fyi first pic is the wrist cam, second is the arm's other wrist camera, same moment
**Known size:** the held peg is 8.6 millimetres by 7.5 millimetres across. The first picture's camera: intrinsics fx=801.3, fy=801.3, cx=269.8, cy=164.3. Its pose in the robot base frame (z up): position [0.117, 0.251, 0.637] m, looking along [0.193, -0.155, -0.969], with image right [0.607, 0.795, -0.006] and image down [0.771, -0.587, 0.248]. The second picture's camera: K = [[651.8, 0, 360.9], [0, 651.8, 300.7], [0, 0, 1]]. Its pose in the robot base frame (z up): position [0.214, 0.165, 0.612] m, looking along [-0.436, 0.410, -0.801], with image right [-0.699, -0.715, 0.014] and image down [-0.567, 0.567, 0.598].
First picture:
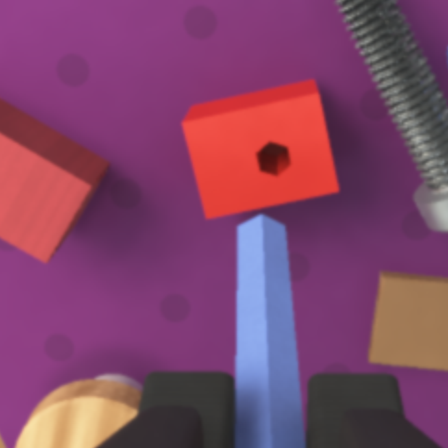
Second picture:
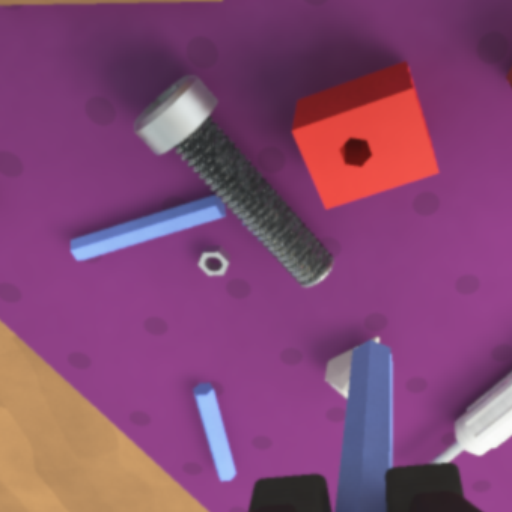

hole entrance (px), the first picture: (273, 158)
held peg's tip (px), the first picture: (261, 237)
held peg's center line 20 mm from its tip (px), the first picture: (264, 311)
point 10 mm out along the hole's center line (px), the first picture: (273, 168)
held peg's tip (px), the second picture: (372, 358)
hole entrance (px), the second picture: (355, 152)
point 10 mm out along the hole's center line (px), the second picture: (356, 167)
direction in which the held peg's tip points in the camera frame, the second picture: [0.04, -0.44, 0.90]
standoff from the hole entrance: 82.1 mm
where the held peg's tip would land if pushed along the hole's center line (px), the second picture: (364, 174)
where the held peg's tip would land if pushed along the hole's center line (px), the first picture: (266, 131)
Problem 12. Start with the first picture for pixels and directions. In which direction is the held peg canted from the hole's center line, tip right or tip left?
left
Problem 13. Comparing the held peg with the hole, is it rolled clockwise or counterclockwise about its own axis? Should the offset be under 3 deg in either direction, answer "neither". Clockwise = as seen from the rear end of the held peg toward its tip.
clockwise
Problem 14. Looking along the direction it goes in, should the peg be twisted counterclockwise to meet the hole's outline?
Yes.
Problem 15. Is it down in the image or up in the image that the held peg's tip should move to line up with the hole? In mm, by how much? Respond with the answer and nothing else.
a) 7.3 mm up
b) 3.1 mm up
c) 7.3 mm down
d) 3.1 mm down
c
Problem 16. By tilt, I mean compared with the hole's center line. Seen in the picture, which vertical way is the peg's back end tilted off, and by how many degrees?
Down, 11°
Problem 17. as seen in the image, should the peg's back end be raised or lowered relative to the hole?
it should be raised.
